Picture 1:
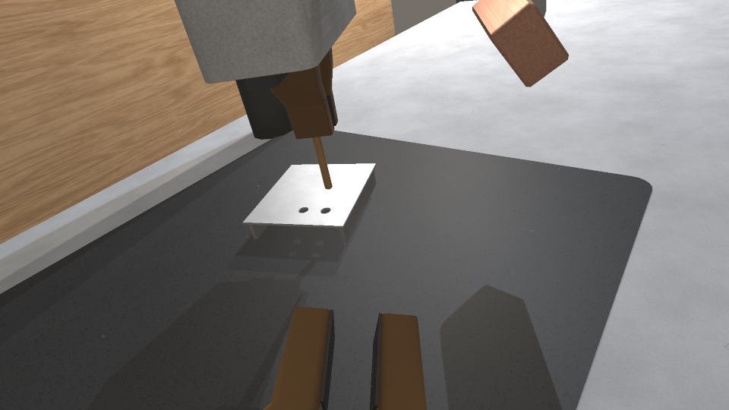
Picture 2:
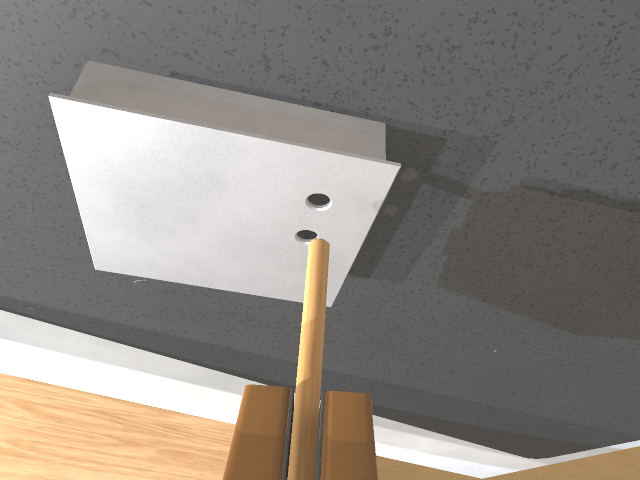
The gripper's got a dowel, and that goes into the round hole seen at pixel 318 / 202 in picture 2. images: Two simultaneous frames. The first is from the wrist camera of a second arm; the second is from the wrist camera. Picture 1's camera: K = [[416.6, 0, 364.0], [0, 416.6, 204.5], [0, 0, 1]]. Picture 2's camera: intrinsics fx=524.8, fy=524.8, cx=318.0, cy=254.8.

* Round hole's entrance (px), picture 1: x=325, y=210
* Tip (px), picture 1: x=328, y=188
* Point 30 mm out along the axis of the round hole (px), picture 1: x=316, y=175
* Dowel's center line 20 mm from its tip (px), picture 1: x=322, y=162
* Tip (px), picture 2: x=319, y=242
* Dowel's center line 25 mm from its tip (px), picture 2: x=312, y=329
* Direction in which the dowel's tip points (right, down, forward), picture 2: [0.06, -0.82, 0.56]
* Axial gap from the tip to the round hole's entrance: 19.4 mm
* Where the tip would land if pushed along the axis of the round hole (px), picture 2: x=323, y=186
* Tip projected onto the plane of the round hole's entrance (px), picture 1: x=334, y=210
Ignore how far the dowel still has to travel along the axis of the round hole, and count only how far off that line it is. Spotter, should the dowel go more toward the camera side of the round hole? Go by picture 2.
No
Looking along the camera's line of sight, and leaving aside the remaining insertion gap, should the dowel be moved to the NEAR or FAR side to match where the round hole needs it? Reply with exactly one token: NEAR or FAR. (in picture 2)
FAR
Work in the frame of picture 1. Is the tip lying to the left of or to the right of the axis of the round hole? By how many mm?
6.4 mm right
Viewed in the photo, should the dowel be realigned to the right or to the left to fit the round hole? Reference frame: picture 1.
Left
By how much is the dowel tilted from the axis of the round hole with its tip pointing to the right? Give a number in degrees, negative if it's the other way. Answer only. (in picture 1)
0.0
